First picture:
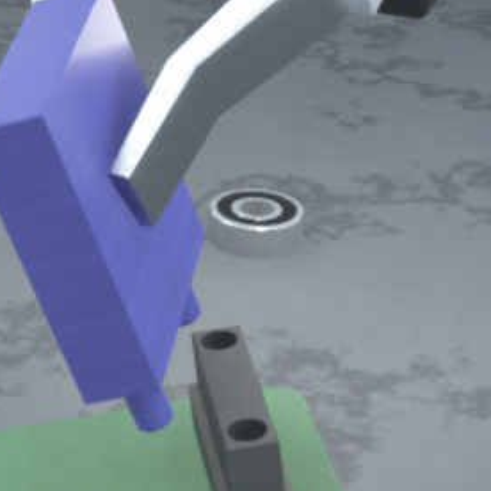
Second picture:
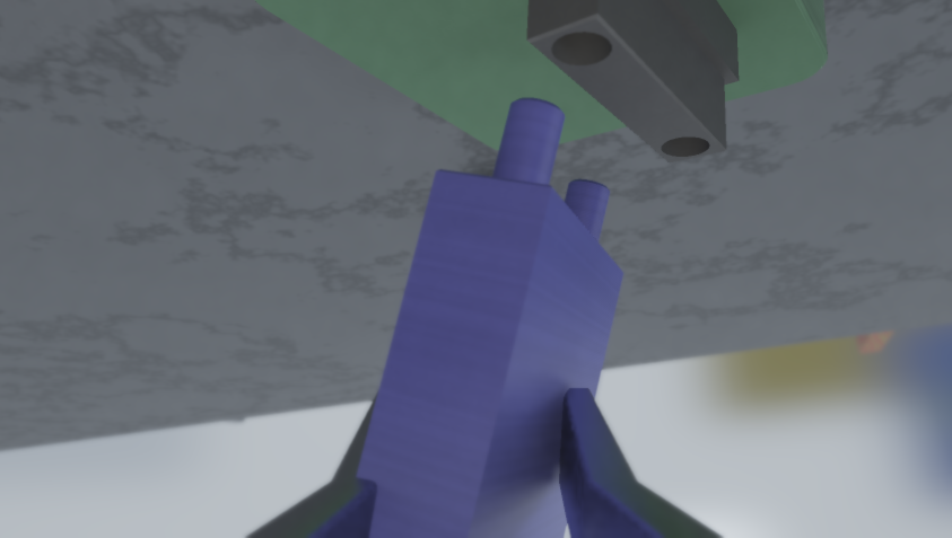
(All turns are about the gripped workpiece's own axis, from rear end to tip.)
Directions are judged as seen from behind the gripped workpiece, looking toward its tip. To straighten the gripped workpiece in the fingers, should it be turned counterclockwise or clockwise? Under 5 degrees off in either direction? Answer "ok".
clockwise
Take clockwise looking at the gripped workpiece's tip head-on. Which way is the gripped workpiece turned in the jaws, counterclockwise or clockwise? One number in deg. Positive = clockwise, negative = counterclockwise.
20
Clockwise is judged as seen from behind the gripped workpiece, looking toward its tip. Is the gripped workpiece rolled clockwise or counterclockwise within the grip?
counterclockwise
